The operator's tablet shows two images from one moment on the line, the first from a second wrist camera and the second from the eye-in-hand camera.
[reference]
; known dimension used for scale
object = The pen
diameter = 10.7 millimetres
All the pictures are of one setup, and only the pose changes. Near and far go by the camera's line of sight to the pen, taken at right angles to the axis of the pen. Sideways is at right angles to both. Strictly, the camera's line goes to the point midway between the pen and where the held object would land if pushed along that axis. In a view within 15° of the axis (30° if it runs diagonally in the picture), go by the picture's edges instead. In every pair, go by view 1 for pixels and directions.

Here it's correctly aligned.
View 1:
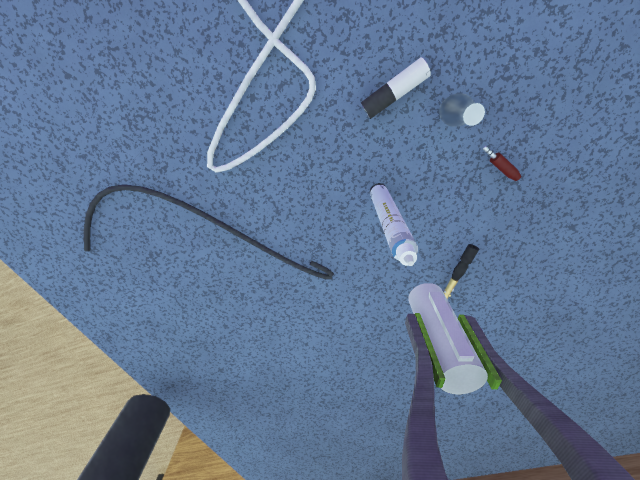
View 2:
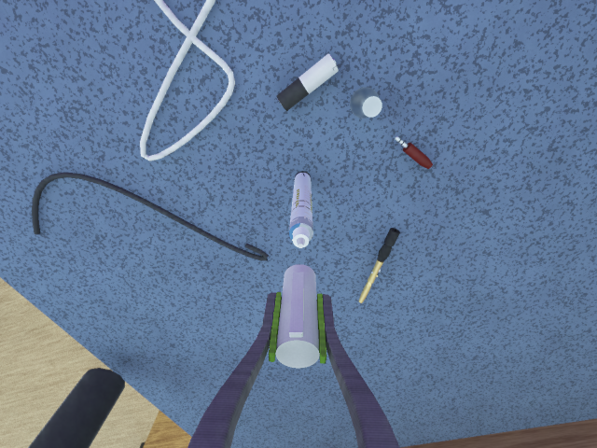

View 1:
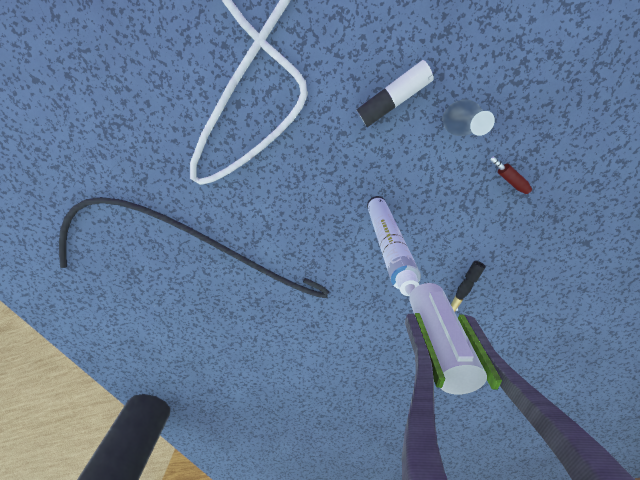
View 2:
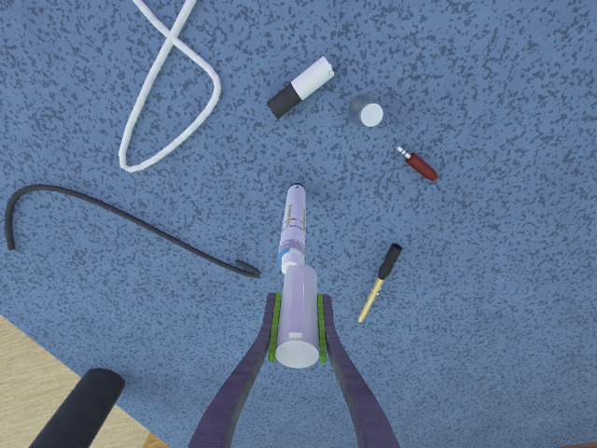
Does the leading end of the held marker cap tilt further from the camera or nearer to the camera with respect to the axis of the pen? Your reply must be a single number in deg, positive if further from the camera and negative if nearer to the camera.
0
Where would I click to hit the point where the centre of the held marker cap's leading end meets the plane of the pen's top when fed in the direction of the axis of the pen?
(424, 292)

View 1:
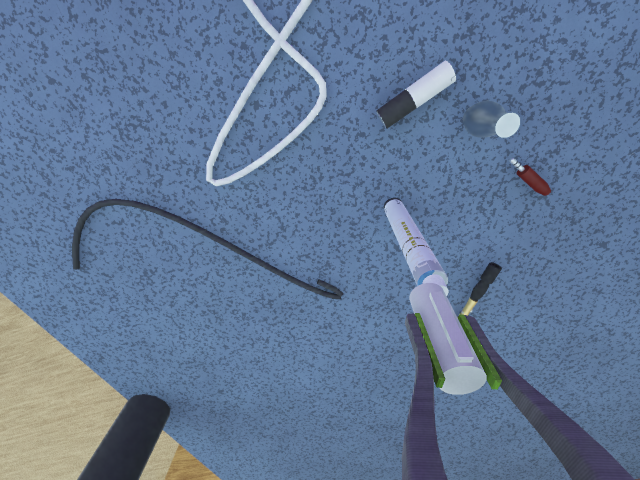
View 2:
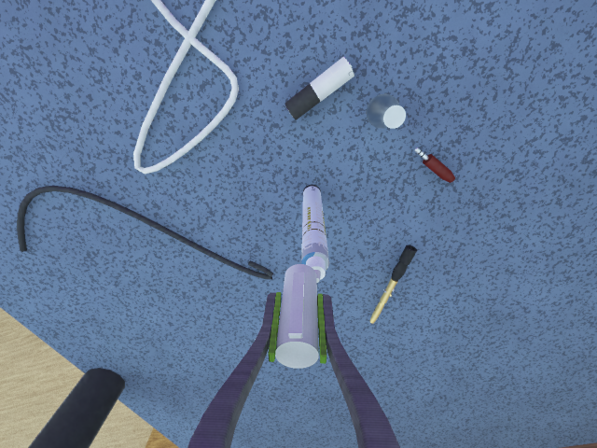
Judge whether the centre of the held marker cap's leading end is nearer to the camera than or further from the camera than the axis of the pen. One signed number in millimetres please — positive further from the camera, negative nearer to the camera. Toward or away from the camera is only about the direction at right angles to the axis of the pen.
-6.5
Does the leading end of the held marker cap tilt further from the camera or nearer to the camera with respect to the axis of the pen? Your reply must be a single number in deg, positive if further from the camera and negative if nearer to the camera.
-1
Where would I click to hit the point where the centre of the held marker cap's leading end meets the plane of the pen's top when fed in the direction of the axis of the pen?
(426, 295)
